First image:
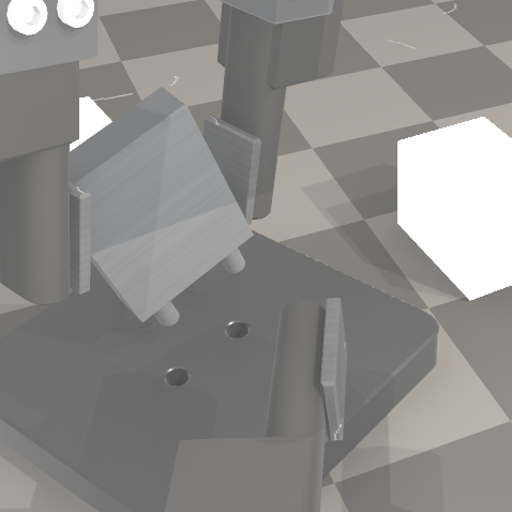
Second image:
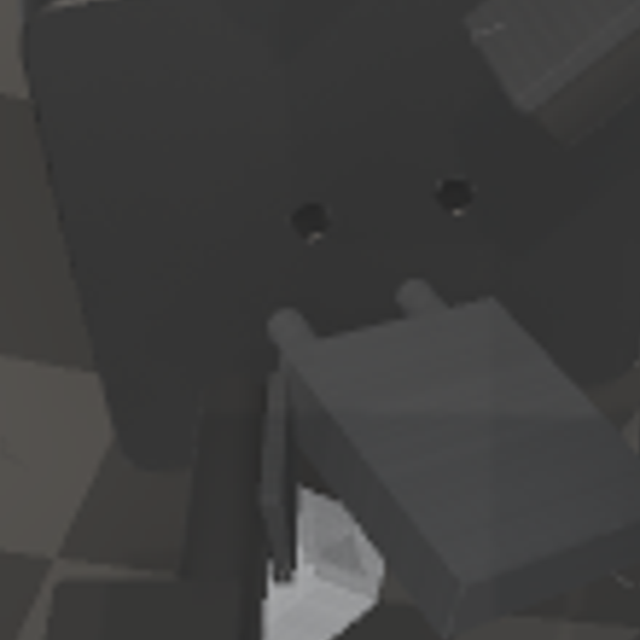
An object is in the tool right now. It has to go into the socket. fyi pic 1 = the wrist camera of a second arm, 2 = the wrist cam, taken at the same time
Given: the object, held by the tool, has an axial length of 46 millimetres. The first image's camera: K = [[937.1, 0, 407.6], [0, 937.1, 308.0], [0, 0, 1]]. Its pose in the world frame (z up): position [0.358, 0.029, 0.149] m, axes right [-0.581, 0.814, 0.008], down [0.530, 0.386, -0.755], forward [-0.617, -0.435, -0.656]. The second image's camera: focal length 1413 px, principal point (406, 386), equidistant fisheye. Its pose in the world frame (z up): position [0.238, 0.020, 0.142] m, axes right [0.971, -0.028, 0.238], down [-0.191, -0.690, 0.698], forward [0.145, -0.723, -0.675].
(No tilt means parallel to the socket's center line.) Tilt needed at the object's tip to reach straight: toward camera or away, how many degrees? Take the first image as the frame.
Toward, 10°
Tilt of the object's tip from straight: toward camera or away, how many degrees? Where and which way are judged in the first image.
Away, 10°
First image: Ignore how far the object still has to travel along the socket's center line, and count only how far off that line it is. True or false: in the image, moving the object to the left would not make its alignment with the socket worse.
True
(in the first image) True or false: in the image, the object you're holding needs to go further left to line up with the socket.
True
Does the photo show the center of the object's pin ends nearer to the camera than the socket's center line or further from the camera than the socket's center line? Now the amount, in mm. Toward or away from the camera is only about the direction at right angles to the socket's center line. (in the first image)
Further, 9.2 mm
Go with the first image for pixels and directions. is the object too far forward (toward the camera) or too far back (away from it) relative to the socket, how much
too far back, 9.2 mm
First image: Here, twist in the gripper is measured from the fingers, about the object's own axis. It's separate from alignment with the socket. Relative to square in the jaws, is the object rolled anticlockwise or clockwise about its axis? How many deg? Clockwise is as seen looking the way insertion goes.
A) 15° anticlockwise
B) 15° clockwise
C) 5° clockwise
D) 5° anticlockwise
B
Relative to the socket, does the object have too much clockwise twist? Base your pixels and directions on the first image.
Yes.
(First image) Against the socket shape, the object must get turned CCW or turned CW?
CCW
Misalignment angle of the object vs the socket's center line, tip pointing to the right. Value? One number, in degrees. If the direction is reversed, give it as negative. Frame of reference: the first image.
15
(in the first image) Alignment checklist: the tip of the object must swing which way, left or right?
left
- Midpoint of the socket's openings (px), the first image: (208, 352)
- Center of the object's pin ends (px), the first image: (204, 293)
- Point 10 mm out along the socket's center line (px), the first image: (201, 317)
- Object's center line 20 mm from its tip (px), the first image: (166, 234)
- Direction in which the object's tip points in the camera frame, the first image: [0.20, 0.57, 0.80]
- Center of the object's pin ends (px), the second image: (346, 304)
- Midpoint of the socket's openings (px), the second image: (383, 209)
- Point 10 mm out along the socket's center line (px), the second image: (402, 261)
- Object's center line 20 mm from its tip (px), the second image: (434, 410)
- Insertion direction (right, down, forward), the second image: [-0.24, -0.70, 0.67]
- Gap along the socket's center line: 8.7 mm
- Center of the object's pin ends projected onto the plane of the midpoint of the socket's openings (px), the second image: (331, 258)
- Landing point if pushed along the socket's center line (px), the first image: (209, 323)
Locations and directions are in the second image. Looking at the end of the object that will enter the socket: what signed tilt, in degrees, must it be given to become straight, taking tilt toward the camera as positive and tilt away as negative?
-6°
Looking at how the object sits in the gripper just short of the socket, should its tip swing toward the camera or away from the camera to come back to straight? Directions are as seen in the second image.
Its tip should swing 6° away from the camera.
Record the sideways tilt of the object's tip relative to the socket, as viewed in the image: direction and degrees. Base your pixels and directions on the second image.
Left, 17°
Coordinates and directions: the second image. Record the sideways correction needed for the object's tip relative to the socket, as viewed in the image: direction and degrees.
Right, 17°
